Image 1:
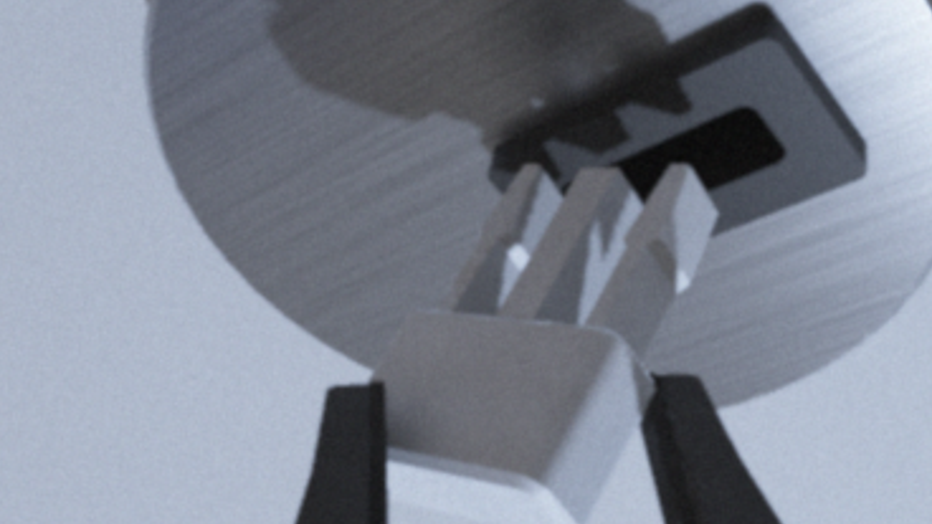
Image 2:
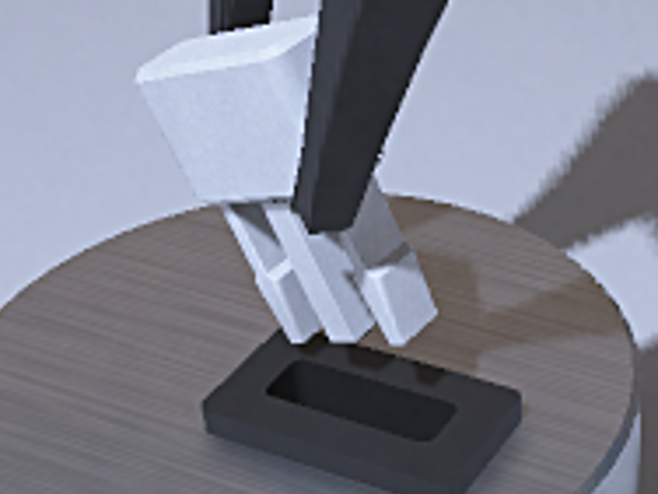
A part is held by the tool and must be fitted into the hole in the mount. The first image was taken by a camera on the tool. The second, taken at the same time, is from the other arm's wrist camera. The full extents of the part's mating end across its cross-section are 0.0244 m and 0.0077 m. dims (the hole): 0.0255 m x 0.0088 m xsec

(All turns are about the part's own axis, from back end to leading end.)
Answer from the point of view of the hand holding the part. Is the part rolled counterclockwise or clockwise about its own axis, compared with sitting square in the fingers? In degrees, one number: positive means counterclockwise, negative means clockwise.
36
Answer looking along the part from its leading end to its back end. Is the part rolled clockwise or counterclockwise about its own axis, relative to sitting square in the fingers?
Clockwise
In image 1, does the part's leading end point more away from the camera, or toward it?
Away
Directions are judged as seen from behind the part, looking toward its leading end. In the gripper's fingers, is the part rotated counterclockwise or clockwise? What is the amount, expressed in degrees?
Counterclockwise, 36 degrees
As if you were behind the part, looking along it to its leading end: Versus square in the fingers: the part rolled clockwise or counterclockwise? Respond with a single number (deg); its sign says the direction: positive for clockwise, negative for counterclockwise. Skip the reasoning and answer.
-36
